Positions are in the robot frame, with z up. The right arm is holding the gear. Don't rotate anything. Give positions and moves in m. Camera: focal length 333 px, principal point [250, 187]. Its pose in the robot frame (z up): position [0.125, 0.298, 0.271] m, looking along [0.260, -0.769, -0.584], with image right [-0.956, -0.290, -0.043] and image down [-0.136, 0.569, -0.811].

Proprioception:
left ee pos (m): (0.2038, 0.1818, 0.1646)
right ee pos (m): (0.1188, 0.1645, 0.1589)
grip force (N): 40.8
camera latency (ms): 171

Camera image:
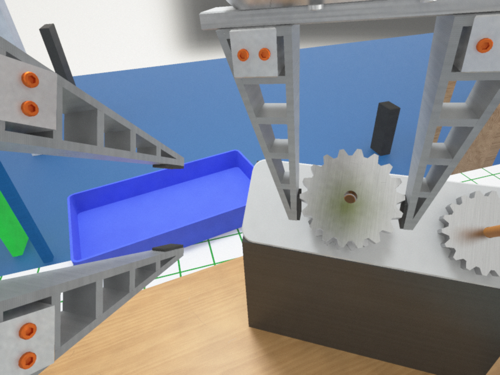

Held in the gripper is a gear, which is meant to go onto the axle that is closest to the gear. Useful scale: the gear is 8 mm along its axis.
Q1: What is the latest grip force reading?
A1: 40.8 N
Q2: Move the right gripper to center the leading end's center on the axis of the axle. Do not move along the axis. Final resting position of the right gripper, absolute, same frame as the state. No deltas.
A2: (0.1189, 0.1645, 0.1589)
